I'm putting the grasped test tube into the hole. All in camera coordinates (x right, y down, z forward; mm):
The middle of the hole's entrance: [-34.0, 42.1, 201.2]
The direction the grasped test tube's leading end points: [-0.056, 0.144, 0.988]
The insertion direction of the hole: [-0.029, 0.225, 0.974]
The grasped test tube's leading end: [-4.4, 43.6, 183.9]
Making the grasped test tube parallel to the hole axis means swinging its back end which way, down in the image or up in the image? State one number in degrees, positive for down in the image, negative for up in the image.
-5
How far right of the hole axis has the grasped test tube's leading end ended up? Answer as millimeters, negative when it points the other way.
29.1
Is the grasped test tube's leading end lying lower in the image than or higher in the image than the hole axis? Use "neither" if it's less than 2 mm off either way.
lower
